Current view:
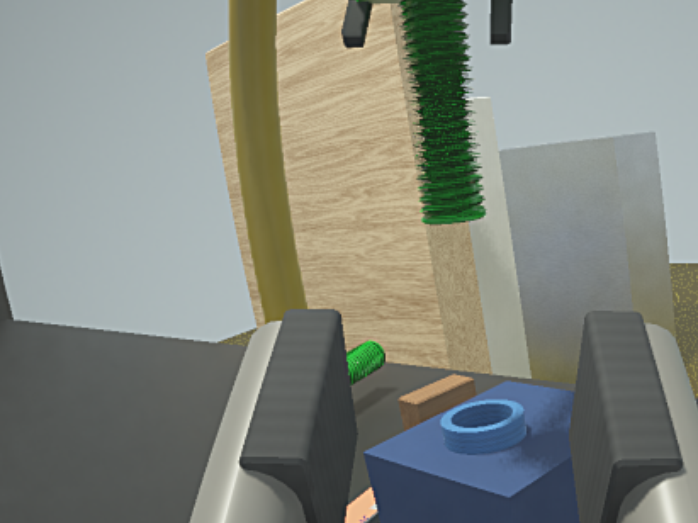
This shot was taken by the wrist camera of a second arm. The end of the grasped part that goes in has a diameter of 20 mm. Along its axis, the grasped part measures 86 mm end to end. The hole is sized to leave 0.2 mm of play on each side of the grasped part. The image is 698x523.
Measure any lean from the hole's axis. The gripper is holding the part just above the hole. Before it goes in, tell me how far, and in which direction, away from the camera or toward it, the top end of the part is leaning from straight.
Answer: 2.8 degrees, toward the camera
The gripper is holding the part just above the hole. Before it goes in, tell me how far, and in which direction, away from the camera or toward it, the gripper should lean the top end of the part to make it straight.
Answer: 2.8 degrees, away from the camera
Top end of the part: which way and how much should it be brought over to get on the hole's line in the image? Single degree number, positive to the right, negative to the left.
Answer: -2.9°
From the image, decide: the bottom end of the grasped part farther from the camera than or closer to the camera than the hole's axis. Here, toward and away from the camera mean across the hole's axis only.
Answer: Closer
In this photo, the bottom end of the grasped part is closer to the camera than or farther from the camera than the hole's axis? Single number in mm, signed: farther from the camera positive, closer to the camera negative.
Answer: -3.6
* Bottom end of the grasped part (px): [454, 219]
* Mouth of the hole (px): [481, 415]
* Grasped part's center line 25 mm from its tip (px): [445, 134]
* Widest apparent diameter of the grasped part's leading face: 61 px
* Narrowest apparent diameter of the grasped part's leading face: 9 px
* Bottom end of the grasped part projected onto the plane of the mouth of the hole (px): [486, 418]
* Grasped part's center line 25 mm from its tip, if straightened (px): [440, 135]
